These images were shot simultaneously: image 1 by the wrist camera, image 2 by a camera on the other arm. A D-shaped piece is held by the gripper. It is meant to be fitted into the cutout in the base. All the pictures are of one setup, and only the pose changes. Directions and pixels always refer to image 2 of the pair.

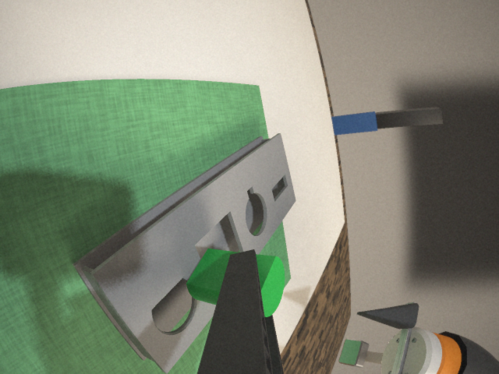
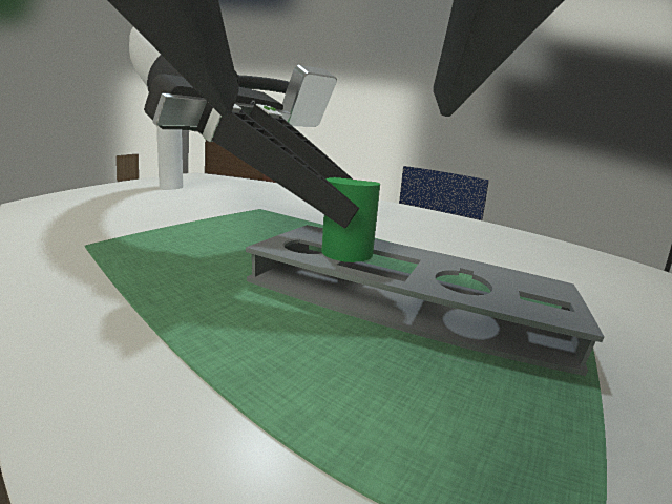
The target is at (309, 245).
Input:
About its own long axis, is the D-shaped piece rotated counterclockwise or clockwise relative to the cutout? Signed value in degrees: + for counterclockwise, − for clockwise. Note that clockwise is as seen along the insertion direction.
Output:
14

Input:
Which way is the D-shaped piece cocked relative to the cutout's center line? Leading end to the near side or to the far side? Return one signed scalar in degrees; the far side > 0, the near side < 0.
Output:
1
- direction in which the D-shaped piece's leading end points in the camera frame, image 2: [-0.07, 0.94, 0.34]

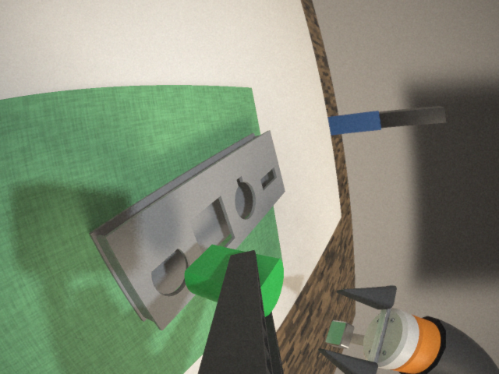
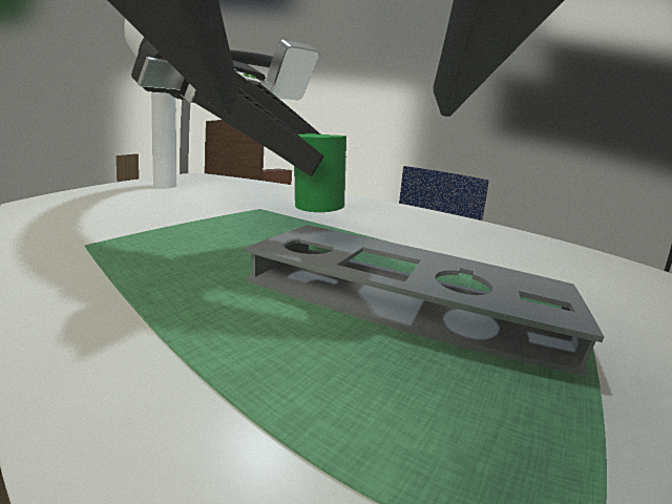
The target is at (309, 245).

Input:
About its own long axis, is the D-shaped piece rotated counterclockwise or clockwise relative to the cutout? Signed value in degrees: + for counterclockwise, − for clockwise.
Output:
0

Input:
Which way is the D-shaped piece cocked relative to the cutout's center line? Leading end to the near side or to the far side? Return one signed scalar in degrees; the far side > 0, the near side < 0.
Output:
6
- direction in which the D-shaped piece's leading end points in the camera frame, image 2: [-0.02, 0.91, 0.42]

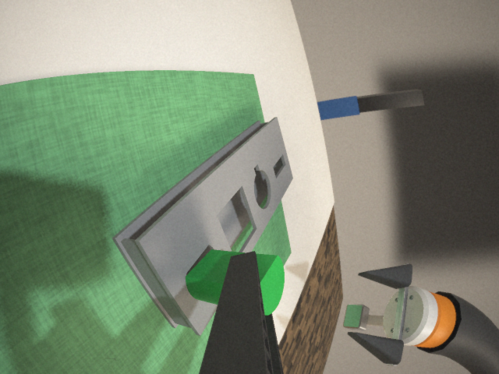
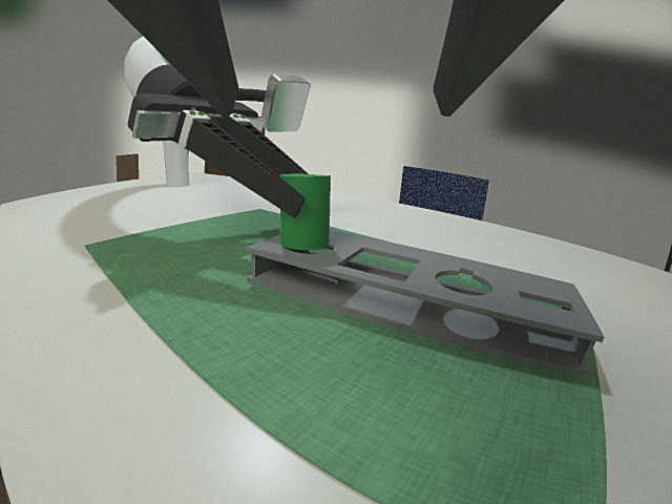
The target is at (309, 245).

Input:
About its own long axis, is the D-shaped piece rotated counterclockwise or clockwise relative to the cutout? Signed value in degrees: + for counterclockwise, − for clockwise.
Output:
-4

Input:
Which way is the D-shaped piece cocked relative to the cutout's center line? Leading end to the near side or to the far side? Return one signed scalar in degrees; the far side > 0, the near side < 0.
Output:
-2
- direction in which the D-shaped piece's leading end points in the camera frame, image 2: [-0.02, 0.96, 0.29]

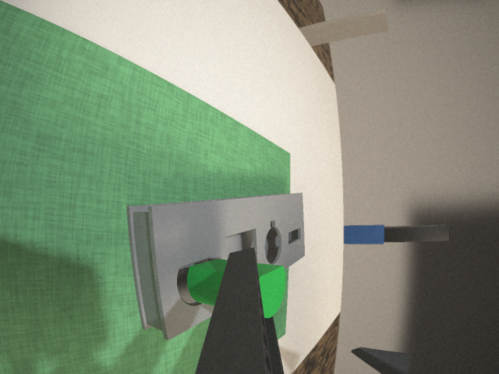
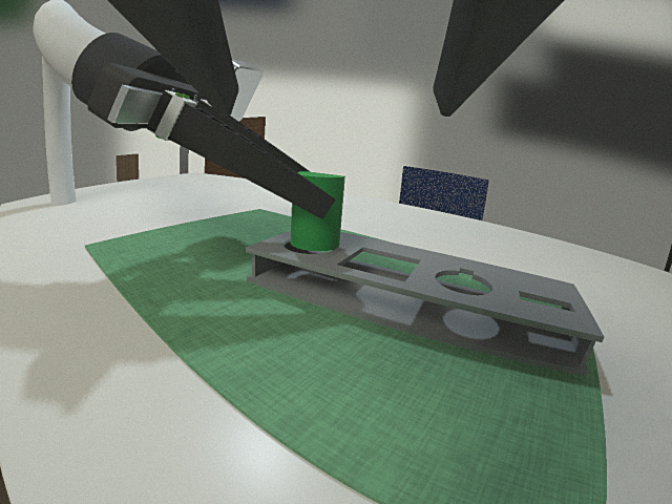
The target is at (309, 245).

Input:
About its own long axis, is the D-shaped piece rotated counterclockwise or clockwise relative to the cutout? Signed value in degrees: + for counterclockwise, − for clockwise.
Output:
-4

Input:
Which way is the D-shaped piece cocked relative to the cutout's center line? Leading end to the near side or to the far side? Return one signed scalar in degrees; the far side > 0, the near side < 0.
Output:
0
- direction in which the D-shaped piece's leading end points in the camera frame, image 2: [-0.08, 0.94, 0.32]

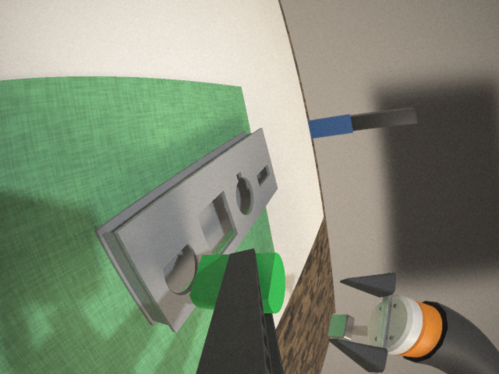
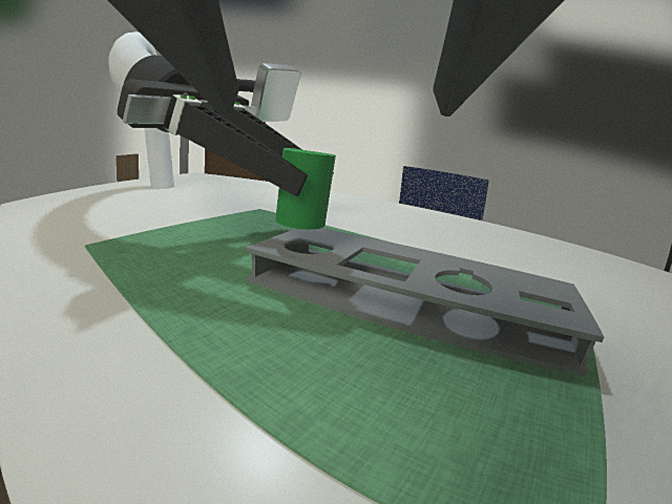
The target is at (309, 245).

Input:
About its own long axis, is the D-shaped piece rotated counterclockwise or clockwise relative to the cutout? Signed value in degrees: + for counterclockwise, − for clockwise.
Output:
21

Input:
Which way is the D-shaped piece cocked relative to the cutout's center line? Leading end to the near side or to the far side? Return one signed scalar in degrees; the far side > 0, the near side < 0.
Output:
2
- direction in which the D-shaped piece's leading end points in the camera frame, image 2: [-0.15, 0.92, 0.36]

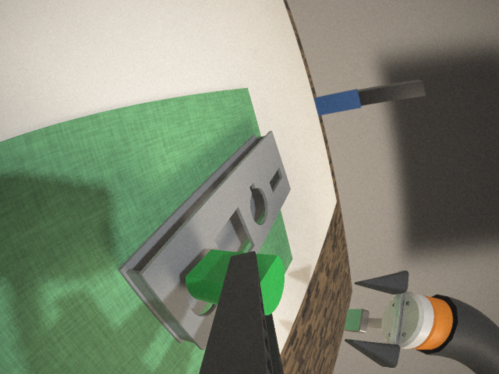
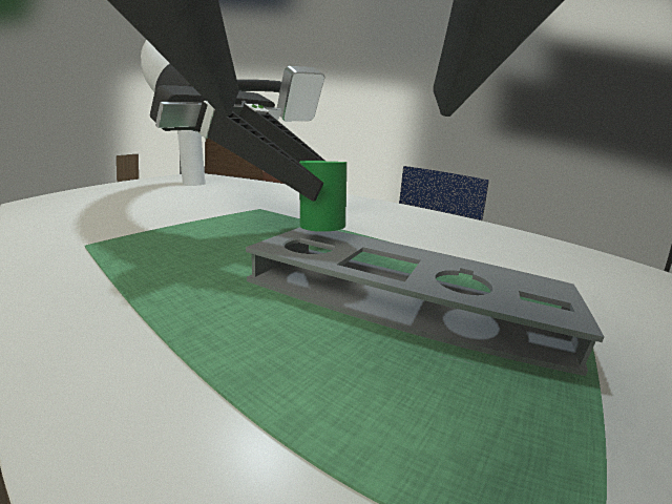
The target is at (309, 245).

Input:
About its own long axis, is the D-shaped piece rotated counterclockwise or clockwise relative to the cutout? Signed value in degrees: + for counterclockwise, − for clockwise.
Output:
-6
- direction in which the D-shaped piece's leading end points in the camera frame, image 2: [-0.01, 0.94, 0.33]
